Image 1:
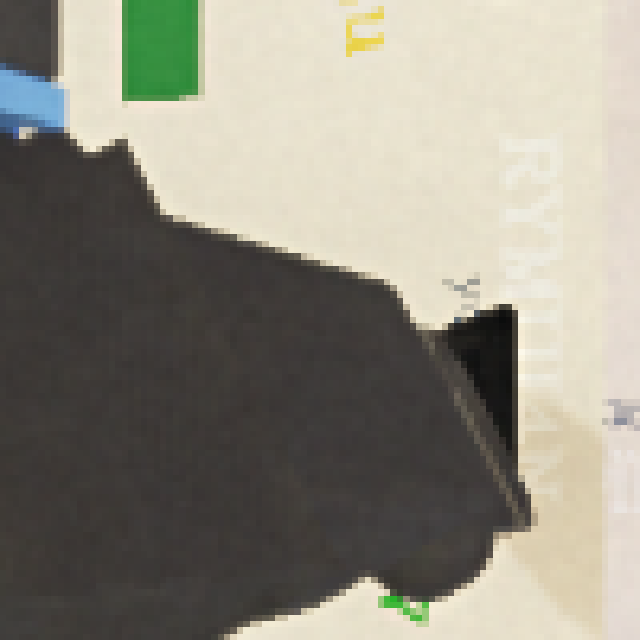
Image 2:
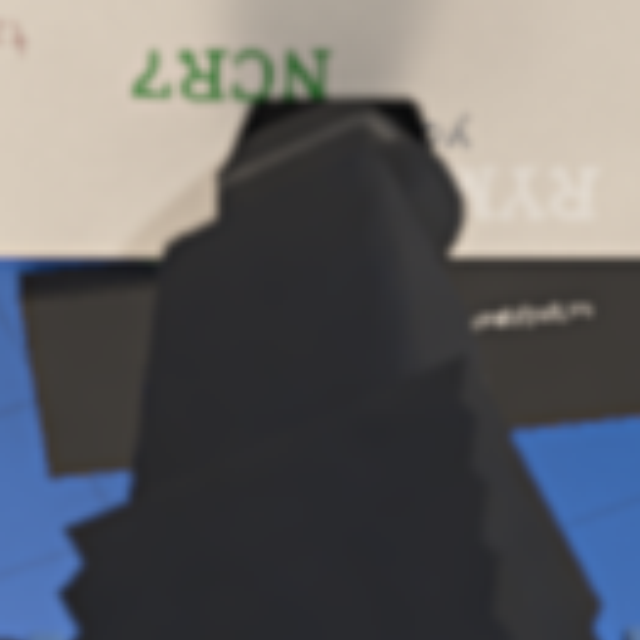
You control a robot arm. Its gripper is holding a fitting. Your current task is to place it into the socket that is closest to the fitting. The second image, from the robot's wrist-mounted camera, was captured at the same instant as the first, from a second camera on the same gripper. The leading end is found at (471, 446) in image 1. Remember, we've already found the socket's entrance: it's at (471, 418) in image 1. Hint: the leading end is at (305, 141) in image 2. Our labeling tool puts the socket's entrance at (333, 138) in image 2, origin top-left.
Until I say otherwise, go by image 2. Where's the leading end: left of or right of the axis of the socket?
left
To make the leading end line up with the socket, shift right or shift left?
right
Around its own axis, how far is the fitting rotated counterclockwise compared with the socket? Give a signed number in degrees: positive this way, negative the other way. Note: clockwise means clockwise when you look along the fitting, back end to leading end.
28
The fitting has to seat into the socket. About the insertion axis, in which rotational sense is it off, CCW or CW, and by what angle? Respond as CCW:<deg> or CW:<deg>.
CCW:28
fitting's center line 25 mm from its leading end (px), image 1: (309, 445)
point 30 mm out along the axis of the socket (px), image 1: (272, 399)
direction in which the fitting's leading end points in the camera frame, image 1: [0.29, -0.02, 0.96]
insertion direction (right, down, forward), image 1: [0.29, 0.00, 0.96]
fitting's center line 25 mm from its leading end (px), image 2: (320, 326)
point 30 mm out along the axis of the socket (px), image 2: (366, 366)
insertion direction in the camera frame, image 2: [0.00, -0.50, 0.87]
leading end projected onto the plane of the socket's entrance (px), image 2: (305, 139)
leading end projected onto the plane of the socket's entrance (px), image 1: (472, 446)
